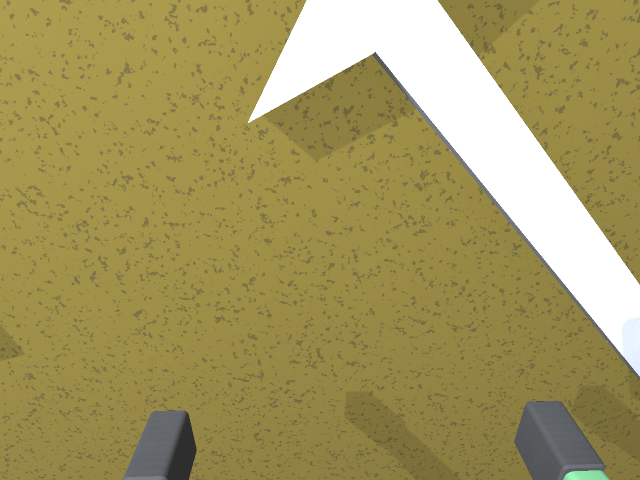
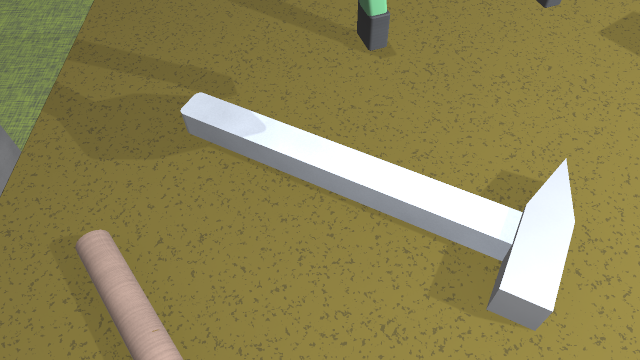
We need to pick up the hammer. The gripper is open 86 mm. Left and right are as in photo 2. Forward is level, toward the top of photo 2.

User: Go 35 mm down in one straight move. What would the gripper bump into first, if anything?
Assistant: Nothing
